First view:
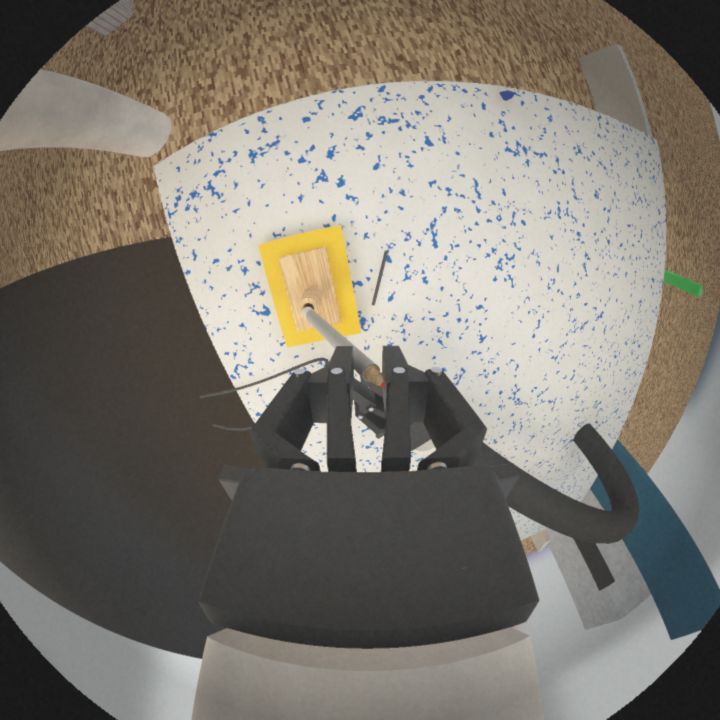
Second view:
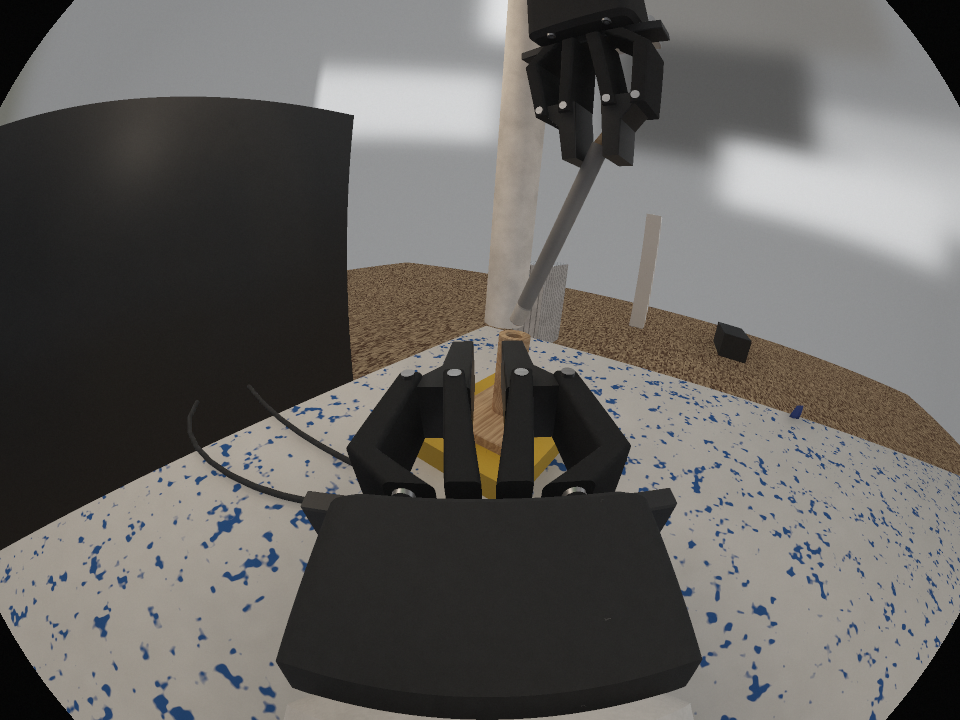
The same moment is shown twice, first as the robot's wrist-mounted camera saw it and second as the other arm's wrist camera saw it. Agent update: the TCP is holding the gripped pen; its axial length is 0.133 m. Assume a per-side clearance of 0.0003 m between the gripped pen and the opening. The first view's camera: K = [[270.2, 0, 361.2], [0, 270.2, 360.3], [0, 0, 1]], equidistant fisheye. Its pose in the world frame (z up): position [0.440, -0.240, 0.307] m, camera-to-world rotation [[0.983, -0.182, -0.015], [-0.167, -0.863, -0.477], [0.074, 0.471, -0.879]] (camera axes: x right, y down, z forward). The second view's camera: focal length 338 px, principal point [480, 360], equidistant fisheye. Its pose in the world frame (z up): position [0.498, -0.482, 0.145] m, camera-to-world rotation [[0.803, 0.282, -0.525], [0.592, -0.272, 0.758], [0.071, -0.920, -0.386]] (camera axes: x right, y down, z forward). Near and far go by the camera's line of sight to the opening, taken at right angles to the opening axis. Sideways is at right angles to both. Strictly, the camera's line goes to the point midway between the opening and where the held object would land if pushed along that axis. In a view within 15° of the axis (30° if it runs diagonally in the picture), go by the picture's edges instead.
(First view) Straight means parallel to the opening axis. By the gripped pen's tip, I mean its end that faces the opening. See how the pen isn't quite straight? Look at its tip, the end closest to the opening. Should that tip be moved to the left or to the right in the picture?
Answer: Right

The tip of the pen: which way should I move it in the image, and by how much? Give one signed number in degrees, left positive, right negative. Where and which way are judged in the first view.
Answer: -19°

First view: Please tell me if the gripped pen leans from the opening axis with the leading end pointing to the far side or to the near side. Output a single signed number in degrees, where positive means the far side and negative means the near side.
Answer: 10

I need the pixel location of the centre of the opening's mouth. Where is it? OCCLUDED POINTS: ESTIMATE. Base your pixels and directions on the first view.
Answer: [308, 308]

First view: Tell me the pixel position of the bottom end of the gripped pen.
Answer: [307, 312]

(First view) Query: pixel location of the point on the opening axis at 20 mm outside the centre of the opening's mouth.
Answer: [305, 316]

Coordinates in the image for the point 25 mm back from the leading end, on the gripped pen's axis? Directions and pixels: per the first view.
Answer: [315, 320]

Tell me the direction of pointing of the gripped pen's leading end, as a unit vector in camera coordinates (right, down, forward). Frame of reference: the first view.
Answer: [-0.44, -0.41, 0.80]

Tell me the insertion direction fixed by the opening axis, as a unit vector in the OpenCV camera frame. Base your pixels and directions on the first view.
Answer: [-0.07, -0.47, 0.88]

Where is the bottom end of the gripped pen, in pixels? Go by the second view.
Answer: [516, 322]

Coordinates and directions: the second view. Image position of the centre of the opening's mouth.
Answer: [514, 334]

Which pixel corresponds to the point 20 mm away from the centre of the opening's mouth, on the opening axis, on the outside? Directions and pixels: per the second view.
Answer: [518, 304]

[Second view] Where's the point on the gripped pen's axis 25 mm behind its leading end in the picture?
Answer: [532, 289]

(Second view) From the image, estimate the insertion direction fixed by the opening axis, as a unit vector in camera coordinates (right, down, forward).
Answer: [-0.07, 0.92, 0.39]

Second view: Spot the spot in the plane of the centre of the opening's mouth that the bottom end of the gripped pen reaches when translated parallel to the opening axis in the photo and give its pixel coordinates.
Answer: [514, 334]

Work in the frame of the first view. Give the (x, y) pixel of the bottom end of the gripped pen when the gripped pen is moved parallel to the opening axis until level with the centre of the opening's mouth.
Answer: [308, 309]
